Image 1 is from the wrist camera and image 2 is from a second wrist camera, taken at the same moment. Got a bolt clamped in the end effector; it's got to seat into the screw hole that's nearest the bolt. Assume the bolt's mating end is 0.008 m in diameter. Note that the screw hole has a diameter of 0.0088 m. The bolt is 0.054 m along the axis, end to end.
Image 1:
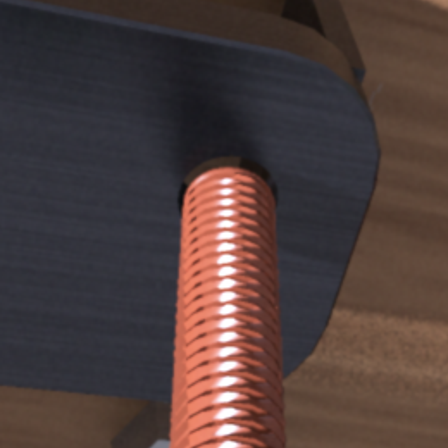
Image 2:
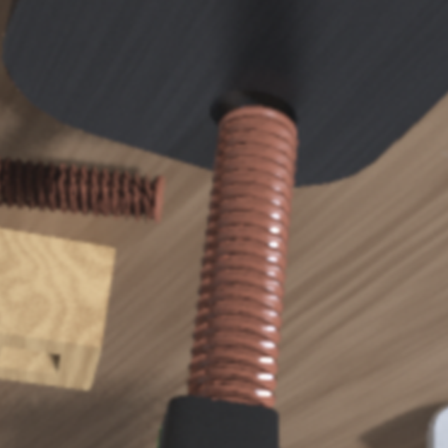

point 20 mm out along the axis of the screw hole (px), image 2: (236, 294)
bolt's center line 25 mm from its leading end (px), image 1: (228, 399)
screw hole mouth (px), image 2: (253, 115)
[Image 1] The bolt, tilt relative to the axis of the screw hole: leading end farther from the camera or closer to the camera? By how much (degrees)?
0°
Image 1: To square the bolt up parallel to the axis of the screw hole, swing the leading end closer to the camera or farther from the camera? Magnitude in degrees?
0°
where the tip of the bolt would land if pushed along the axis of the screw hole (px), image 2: (259, 116)
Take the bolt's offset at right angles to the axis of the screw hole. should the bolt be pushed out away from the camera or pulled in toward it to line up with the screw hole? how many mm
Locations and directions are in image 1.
pushed out away from the camera, 0.6 mm
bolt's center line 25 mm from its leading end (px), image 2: (235, 349)
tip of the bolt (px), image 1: (229, 203)
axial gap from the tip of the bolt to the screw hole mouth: 1.6 mm
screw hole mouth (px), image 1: (228, 199)
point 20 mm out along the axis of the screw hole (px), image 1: (251, 341)
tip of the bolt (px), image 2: (258, 129)
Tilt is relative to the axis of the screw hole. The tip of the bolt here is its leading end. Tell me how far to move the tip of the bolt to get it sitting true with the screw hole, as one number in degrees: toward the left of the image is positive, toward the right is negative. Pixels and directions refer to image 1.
5°
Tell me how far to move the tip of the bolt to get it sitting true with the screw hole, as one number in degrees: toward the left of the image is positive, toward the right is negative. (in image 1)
5°
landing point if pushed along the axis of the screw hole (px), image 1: (227, 193)
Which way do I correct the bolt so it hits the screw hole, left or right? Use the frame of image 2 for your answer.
left
